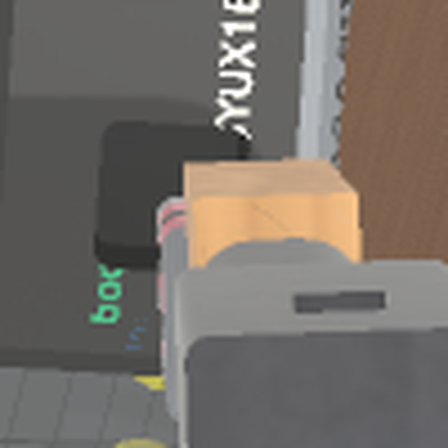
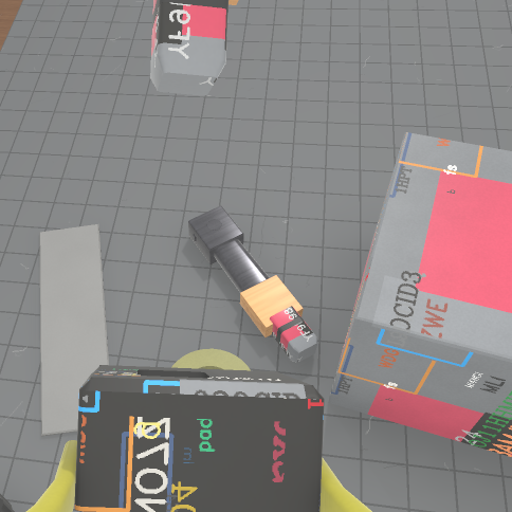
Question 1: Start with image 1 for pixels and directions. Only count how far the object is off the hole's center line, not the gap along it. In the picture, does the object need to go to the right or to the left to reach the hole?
It needs to go to the left.
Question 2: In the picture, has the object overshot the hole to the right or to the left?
It has overshot to the right.
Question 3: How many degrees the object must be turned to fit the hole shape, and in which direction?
5.8° clockwise
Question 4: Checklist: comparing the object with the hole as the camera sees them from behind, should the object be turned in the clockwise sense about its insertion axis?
Yes
